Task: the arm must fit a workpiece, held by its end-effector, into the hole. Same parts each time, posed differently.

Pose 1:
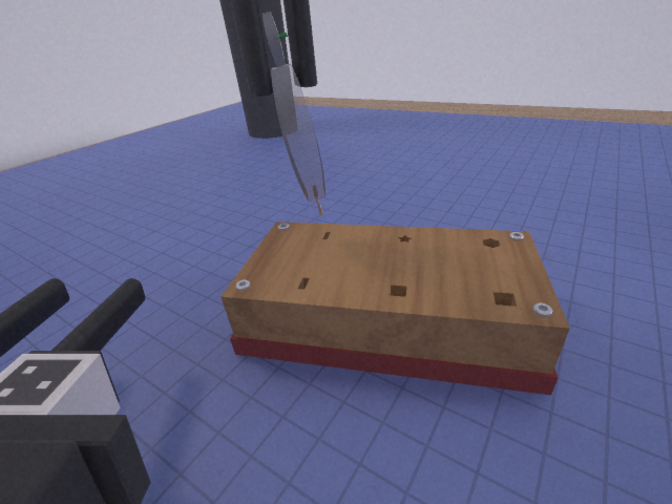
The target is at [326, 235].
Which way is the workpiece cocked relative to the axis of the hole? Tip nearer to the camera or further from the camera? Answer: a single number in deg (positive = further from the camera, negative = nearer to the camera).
-2.4
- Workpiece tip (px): [321, 212]

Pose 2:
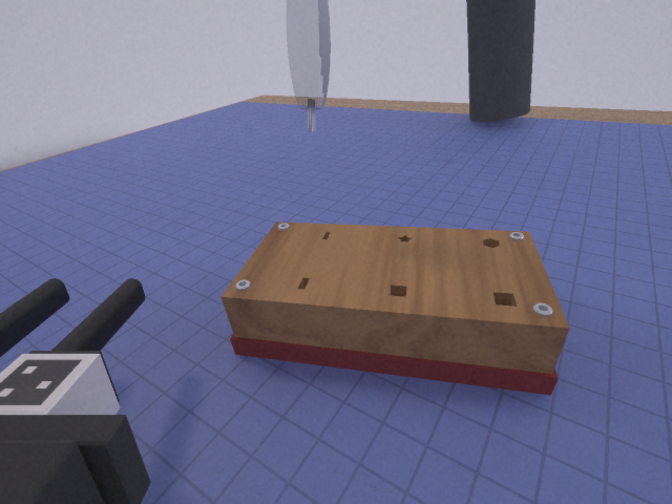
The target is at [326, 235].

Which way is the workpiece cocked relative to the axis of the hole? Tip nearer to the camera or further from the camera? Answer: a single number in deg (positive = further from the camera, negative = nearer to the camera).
-15.2
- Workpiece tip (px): [312, 132]

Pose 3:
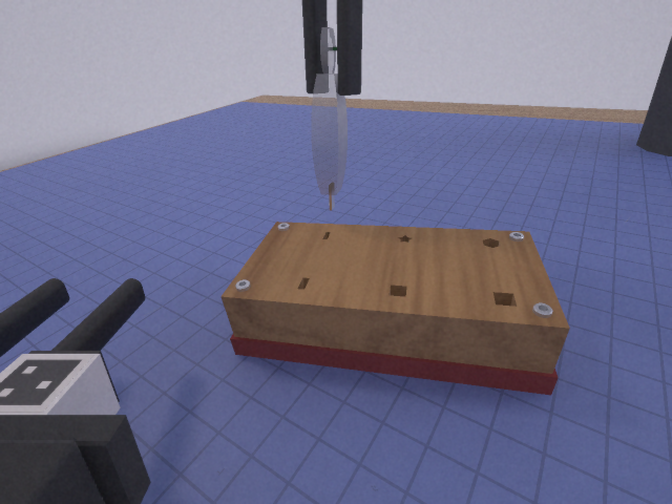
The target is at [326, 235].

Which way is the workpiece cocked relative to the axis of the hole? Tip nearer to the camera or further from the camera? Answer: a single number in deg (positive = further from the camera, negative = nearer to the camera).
-5.8
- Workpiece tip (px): [331, 208]

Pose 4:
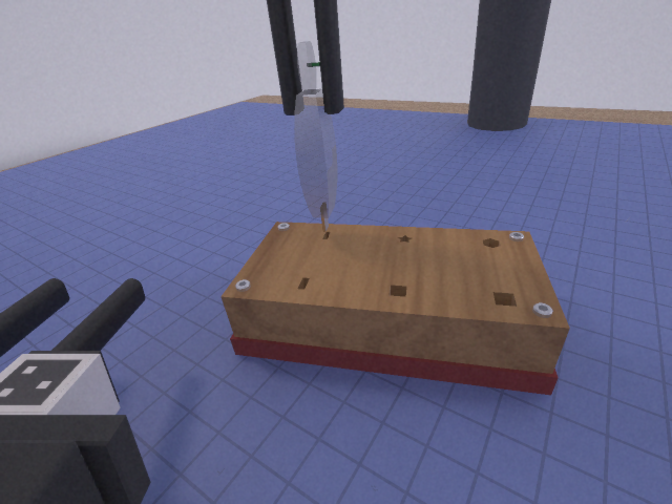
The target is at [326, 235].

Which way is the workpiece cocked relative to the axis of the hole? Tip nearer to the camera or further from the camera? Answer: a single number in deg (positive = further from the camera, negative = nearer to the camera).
0.0
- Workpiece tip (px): [325, 228]
